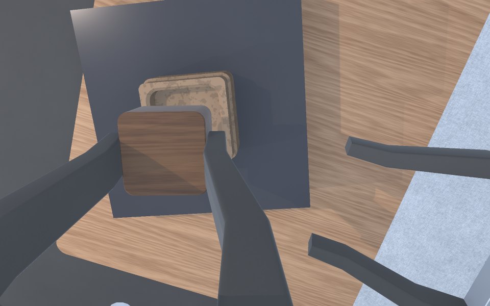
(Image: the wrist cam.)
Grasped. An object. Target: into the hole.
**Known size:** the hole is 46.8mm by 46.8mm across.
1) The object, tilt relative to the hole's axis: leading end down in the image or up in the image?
down

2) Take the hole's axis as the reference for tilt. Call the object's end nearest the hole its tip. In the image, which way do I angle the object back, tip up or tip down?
Tip up

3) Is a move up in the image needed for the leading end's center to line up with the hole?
yes

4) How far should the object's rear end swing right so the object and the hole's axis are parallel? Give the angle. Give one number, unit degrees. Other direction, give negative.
-3

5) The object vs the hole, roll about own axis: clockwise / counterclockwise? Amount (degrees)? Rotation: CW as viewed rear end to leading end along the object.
4° clockwise

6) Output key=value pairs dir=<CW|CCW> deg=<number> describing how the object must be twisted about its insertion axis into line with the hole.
dir=CCW deg=4

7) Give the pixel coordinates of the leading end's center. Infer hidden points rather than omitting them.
[175, 143]

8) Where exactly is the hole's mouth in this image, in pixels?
[186, 123]

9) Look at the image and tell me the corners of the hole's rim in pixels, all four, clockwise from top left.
[147, 91], [216, 85], [224, 154], [158, 159]

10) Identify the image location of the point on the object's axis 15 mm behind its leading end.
[169, 148]

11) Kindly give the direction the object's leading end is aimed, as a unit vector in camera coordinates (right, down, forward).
[0.02, -0.23, 0.97]

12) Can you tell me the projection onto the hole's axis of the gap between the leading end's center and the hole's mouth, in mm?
35.8

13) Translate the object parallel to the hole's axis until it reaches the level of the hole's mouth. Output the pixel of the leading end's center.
[188, 129]
